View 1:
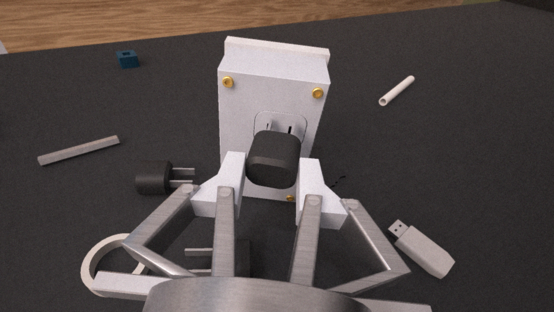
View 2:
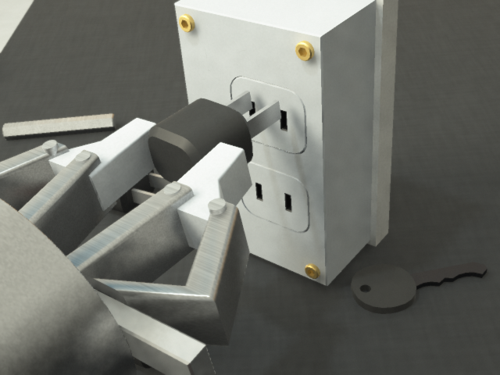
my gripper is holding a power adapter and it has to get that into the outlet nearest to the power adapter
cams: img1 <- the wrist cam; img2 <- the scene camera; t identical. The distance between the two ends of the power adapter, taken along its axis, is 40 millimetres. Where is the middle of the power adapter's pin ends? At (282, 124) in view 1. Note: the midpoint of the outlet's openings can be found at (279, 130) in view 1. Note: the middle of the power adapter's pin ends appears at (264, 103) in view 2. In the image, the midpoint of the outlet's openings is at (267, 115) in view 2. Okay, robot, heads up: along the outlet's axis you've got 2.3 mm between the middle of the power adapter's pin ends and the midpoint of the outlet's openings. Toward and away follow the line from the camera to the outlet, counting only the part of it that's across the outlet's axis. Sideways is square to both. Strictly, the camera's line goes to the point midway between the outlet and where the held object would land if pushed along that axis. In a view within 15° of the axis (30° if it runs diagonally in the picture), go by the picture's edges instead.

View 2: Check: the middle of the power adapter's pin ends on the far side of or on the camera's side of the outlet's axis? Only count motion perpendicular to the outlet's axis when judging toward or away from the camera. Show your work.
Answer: View 2: leading end at (264, 103), outlet at (267, 115)
View 1: leading end at (282, 124), outlet at (279, 130)
Let g be the gap along the axis, d the offset away from view 2's camera, and s the offset downward in view 2
s ≈ -3.8 mm
In view 2 it looks -1.5 mm out along the axis: 0.73 g + 0.69 d + 0.01 s = -1.5
In view 1 it looks 1.4 mm across the axis (right is positive): -0.8 d + 0.6 s = 1.4
Solving: g = 2.3 mm, d = -4.6 mm
Final answer: camera's side
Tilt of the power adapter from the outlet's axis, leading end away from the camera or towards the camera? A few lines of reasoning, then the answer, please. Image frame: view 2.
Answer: Leading end at (264, 103)
30 mm back along its center line: (196, 148)
If it were straight, that would be at (204, 146)
The difference has a component of 7.7 px away from the camera
At about 2.06 px/mm, that's 7.7 / 2.06 = 3.7 mm
Its rear end leans asin(3.7 / 30) = 7° that way, so its leading end points towards the camera
Final answer: towards
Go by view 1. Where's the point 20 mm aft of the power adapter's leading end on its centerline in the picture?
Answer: (276, 148)
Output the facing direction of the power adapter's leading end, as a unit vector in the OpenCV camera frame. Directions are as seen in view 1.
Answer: [0.19, -0.71, 0.67]
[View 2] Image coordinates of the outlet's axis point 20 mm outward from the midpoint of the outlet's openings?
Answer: (229, 143)
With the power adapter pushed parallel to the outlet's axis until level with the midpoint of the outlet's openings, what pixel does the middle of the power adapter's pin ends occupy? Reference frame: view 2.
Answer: (268, 100)
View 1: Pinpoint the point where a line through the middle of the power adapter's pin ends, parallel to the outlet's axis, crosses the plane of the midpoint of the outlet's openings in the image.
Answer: (282, 122)
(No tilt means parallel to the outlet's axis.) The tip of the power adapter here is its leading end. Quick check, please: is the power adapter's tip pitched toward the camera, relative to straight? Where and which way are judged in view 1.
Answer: Yes
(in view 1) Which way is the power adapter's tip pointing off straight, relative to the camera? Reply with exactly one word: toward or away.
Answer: toward
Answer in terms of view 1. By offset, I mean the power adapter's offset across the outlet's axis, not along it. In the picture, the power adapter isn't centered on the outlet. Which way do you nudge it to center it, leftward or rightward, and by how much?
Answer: Leftward, 1.4 mm
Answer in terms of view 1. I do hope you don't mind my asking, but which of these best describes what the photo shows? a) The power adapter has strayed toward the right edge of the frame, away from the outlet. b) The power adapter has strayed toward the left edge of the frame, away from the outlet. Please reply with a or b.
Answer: a
